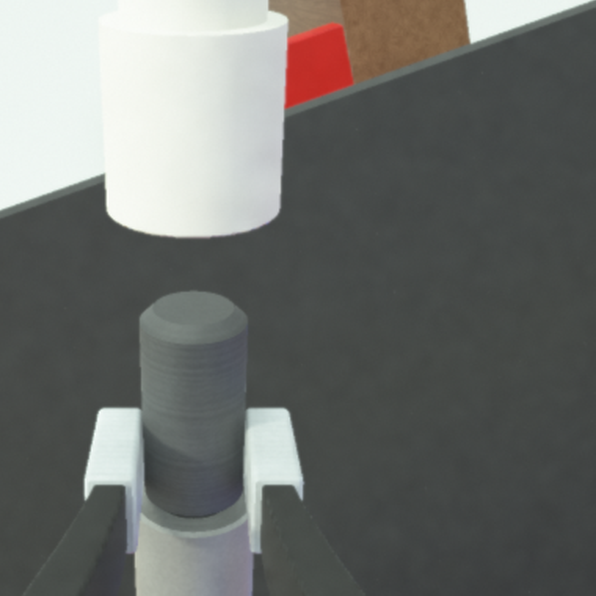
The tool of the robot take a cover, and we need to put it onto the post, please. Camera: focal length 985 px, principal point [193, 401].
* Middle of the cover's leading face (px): [193, 208]
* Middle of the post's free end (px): [193, 307]
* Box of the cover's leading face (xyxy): [107, 181, 279, 238]
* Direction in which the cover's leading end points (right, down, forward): [0.00, 0.87, 0.50]
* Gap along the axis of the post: 15.9 mm
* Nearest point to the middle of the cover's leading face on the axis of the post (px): [193, 200]
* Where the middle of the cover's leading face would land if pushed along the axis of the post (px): [193, 316]
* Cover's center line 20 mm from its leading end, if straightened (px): [193, 52]

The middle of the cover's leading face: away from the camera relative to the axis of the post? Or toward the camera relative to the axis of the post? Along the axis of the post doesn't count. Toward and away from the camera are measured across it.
Toward

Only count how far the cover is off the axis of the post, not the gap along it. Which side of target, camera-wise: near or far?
Near.
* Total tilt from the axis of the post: 0 degrees
